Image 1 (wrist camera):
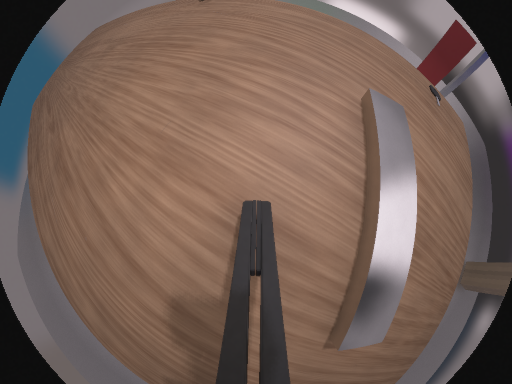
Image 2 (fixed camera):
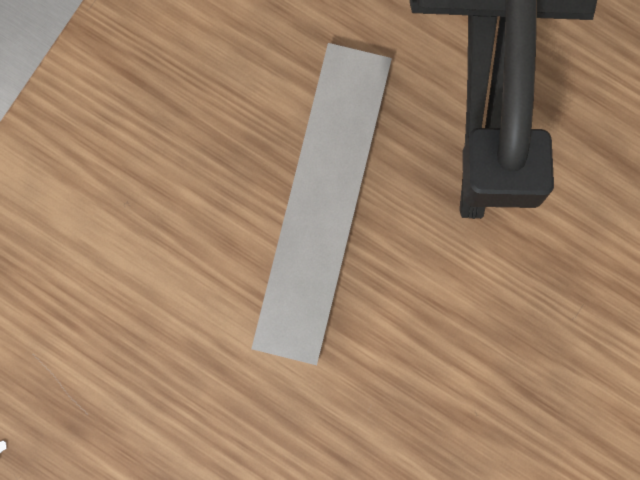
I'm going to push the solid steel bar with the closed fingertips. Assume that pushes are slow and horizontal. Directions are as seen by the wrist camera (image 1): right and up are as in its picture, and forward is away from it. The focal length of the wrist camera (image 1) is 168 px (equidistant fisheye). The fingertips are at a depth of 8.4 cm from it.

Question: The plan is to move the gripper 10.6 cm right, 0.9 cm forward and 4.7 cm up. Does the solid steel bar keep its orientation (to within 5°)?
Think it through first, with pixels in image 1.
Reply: The push goes from [256, 204] to [395, 138].
In image 1, it goes mostly right.
The center of mass is at [392, 210].
The push's line passes above the center of mass.
Pushing right, above the center of mass, turns it clockwise.
Answer: No.
